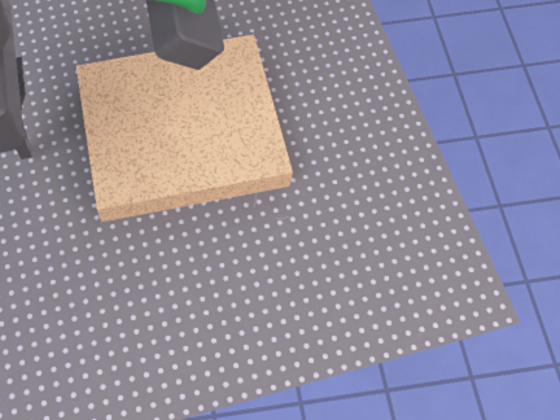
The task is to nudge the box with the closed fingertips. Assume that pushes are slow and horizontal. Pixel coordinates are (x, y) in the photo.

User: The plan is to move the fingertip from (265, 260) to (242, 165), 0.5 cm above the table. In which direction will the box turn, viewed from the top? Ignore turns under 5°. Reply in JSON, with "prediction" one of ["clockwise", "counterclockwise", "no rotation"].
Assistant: {"prediction": "counterclockwise"}
